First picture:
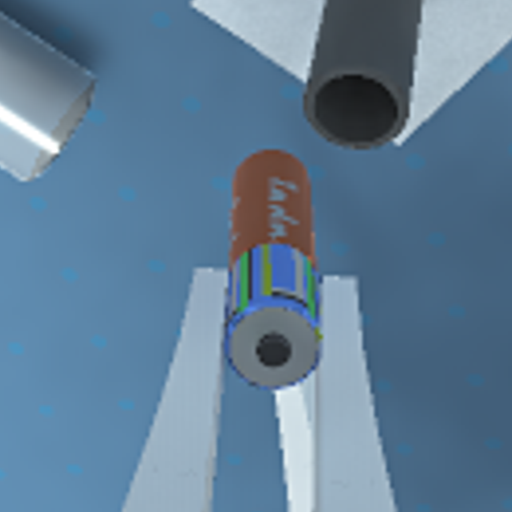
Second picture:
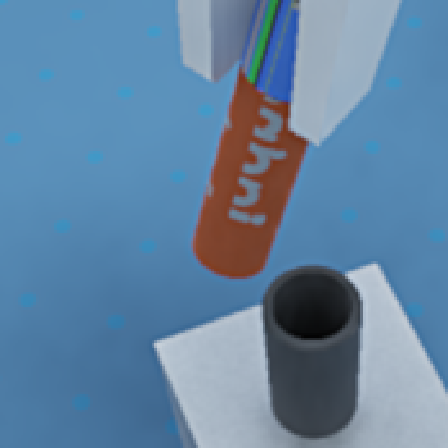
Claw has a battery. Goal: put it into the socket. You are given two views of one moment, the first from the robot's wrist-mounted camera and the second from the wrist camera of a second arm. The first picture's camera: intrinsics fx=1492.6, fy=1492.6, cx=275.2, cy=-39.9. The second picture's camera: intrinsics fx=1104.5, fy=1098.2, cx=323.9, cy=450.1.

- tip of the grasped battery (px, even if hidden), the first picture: [271, 184]
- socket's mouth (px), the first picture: [355, 109]
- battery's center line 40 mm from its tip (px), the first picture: [273, 329]
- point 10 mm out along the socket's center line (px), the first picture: [347, 154]
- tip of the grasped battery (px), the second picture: [229, 252]
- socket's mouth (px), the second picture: [312, 306]
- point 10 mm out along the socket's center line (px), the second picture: [311, 266]
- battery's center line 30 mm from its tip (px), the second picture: [286, 70]
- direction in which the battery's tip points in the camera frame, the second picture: [-0.29, 0.56, 0.78]
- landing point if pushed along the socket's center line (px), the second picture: [235, 300]
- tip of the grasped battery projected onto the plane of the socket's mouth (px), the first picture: [284, 129]

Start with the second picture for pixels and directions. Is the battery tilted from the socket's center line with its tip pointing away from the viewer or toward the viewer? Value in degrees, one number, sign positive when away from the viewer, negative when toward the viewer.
-9

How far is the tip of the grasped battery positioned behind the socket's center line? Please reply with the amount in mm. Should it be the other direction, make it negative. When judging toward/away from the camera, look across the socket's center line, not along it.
2.0

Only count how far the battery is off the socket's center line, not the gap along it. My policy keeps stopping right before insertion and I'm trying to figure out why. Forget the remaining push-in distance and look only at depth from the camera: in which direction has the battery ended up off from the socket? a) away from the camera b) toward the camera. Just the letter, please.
a

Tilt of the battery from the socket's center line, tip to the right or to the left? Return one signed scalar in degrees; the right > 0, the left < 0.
-18

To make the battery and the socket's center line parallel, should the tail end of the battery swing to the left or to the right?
left

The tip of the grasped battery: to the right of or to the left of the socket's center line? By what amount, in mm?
left, 11.0 mm

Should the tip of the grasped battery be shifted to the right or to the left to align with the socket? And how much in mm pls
right, 11.0 mm

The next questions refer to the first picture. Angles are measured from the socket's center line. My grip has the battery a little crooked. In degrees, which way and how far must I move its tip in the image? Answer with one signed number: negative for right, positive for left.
-6°

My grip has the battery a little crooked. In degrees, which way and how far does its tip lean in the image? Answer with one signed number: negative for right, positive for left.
6°
